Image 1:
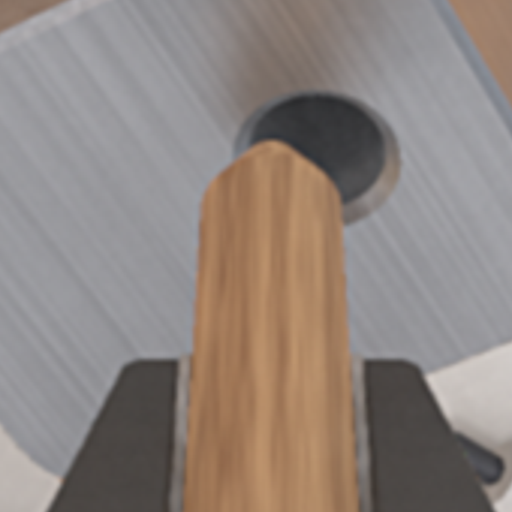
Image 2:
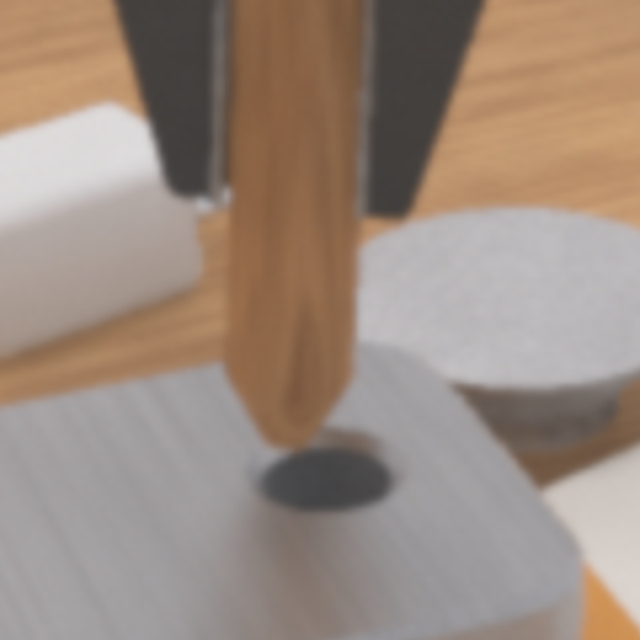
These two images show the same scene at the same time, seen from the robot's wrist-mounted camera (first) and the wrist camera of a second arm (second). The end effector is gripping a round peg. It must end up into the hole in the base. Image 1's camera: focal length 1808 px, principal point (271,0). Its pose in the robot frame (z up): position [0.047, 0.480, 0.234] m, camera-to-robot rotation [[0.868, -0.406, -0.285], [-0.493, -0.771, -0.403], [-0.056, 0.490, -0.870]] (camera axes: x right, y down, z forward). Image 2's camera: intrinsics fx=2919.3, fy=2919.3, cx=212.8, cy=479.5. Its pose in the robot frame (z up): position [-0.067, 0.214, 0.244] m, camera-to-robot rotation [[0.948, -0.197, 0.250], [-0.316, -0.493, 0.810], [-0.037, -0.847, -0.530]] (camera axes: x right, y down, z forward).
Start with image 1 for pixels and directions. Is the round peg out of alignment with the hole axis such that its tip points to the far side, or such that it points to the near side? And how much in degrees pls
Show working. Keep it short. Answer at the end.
If it were straight, the round peg would be seen about 35° from end-on
It's seen about 35° from end-on
Its tail end leans 35 - 35 = 0°
=> 0 degrees
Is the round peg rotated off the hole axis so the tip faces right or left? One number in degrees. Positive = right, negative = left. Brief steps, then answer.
Tip at (271,164)
30 mm back along its center line: (271,432)
If it were straight, that would be at (244,430)
The difference has a component of 26.3 px right
At about 15.57 px/mm, that's 26.3 / 15.57 = 1.7 mm
Its tail end leans asin(1.7 / 30) = 3° that way, so its tip points left
=> -3
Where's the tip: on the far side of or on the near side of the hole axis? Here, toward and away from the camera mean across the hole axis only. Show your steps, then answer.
Image 1: tip at (271,164), hole at (316,161)
Image 2: tip at (287,437), hole at (326,469)
Let g be the gap along the axis, d the offset away from image 1's camera, and s the offset to the right in image 1
s ≈ -3.6 mm
In image 1 it looks 0.5 mm out along the axis: 0.57 g + 0.82 d + 0.02 s = 0.5
In image 2 it looks 2.7 mm out along the axis: 0.85 g - 0.51 d - 0.12 s = 2.7
Solving: g = 2.2 mm, d = -0.8 mm
=> near side
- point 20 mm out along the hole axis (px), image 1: (306,322)
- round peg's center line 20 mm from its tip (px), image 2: (294,226)
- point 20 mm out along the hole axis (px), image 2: (322,257)
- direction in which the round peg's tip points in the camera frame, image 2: [-0.02, 0.84, 0.54]
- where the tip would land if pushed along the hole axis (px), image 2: (287,459)
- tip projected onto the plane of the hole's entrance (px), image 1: (272,148)
